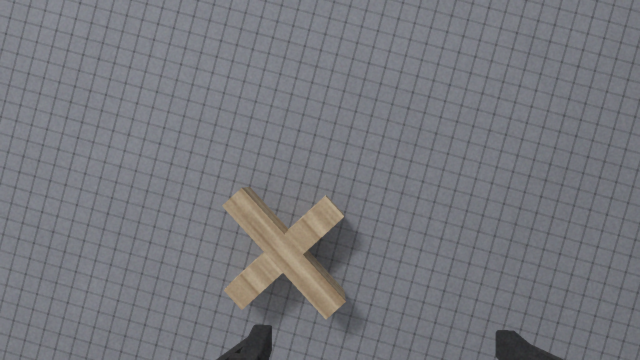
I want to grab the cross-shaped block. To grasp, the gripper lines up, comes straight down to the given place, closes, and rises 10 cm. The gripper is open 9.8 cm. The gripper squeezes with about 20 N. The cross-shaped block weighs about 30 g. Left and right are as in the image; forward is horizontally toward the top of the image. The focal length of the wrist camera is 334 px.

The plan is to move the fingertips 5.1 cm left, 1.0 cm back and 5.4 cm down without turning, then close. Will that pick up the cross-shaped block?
No
